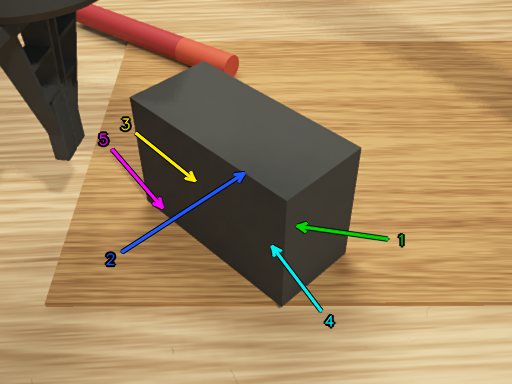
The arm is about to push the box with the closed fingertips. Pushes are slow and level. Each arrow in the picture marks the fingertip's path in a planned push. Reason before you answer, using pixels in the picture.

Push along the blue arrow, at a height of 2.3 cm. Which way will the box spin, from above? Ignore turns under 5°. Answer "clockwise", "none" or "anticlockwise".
Center of mass: (240, 177)
Path: (122, 251) to (243, 173)
Looking along the push, its line passes 0.7 cm left of the center of mass.
Pushing on the left turns it clockwise.
Answer: clockwise
